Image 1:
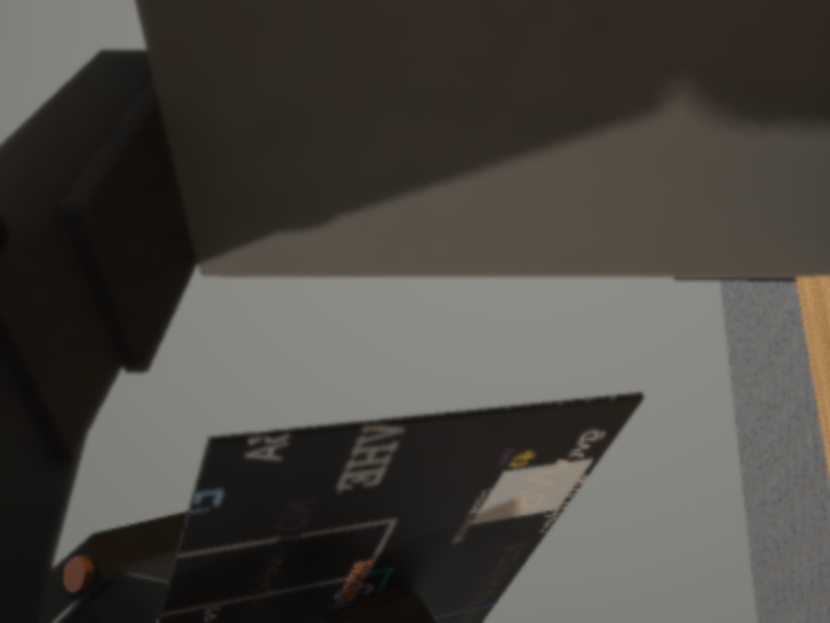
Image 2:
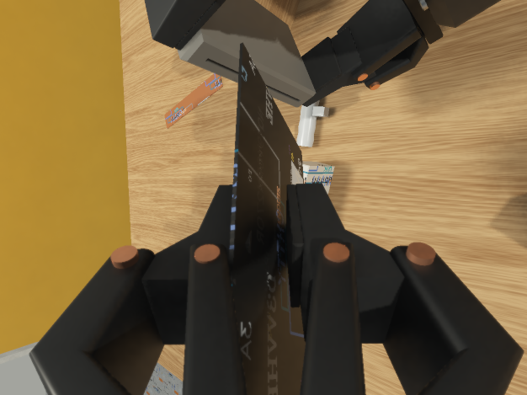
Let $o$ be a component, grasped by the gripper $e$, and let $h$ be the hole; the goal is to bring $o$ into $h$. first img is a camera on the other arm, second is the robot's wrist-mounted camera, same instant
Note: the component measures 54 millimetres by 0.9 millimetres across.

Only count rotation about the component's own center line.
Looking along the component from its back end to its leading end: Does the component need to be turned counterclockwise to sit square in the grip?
No
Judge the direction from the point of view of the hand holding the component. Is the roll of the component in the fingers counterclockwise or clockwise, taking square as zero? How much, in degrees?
Counterclockwise, 22°
